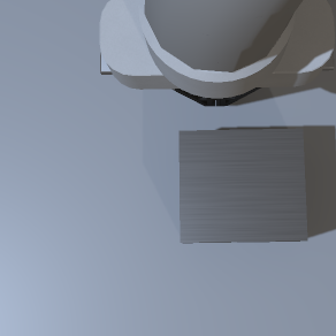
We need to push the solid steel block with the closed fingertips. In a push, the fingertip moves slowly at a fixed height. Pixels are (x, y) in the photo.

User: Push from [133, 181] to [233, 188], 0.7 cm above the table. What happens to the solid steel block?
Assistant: It slides along with almost no turn.
